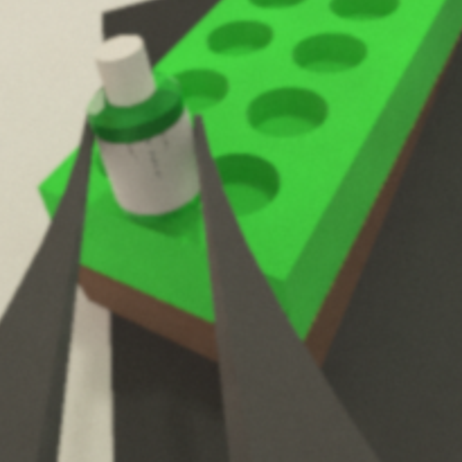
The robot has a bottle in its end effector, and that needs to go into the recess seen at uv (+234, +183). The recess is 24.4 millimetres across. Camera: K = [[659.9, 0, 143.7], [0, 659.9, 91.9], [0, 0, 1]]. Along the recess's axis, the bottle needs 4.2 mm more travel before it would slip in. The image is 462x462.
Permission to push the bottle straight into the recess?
Not yet. Tilt the bottle's back end 2.7° right and 4.9° towards the camera, pivoting on its leading end. Move the bottle 18.9 mm right and 4.4 mm away from the camera. Then slide it straight in.
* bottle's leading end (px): [164, 197]
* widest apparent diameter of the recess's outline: 92 px
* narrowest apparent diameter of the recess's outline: 63 px
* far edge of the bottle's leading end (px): [161, 175]
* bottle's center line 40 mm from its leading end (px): [123, 65]
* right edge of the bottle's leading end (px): [199, 189]
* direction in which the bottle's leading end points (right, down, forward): [0.25, 0.83, 0.49]
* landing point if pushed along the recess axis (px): [166, 208]
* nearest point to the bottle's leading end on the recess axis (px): [232, 171]
